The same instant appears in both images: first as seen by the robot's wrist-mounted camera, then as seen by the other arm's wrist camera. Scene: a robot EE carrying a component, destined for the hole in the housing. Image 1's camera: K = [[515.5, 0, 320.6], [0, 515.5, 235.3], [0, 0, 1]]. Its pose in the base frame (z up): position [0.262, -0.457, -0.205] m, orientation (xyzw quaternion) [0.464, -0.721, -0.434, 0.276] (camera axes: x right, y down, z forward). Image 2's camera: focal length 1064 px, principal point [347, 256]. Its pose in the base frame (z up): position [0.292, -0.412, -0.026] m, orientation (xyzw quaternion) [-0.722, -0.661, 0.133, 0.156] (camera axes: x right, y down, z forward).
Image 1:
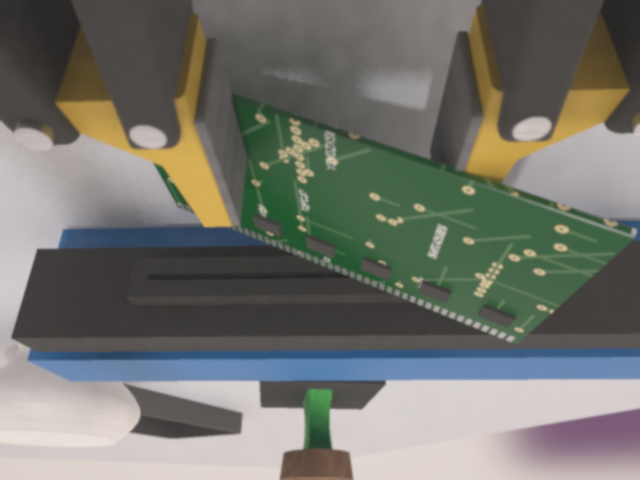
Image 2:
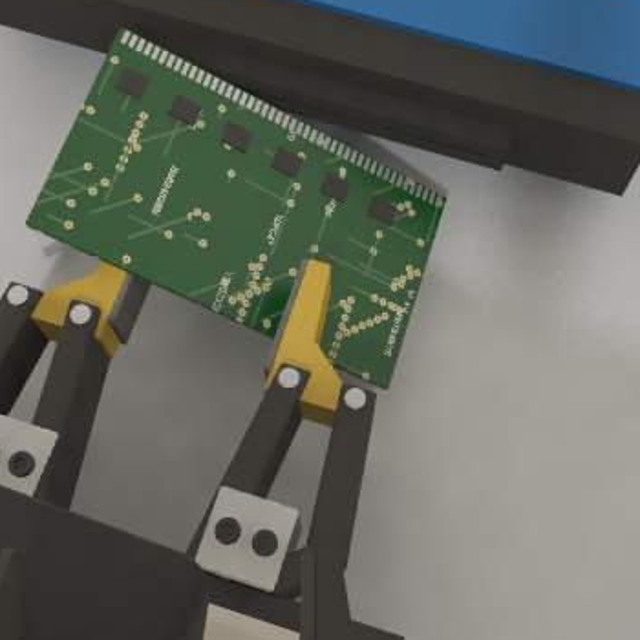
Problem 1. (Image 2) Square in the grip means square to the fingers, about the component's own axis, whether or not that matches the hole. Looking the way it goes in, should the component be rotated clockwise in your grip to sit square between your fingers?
No
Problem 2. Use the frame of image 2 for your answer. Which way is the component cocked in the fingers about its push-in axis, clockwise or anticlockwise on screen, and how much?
clockwise, 24.5°
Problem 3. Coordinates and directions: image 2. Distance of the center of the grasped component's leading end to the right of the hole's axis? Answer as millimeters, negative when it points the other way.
-2.9
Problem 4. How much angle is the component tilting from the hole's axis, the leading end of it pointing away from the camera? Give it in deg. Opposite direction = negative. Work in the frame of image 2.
1.0
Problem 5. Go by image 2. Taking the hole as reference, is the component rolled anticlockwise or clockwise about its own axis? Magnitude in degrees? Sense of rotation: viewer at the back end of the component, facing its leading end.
24.5 degrees clockwise
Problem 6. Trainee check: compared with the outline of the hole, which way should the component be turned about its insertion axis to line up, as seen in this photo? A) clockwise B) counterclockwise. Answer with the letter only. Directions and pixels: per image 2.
B
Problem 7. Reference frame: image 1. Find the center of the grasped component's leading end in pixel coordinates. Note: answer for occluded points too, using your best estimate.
[335, 268]
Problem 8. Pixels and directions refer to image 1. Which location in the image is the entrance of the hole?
[324, 274]
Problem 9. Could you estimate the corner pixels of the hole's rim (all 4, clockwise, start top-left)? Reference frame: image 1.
[155, 273], [496, 269], [497, 276], [154, 280]
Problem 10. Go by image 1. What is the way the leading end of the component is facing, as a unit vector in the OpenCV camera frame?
[0.04, 0.46, 0.89]
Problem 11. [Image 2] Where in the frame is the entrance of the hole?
[307, 106]
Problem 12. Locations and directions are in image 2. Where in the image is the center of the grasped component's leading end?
[290, 117]
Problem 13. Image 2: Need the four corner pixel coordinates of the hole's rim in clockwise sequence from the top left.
[141, 58], [478, 151], [477, 155], [142, 63]
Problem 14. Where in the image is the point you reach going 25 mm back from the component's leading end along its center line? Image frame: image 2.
[258, 200]
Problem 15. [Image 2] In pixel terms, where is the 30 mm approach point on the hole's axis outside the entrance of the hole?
[269, 206]
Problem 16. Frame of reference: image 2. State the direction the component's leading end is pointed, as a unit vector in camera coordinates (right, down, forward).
[0.30, -0.87, 0.40]
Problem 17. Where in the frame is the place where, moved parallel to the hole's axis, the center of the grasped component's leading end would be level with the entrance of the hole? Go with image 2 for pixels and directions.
[296, 103]
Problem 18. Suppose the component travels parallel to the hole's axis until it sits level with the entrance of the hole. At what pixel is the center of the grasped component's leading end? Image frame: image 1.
[335, 274]
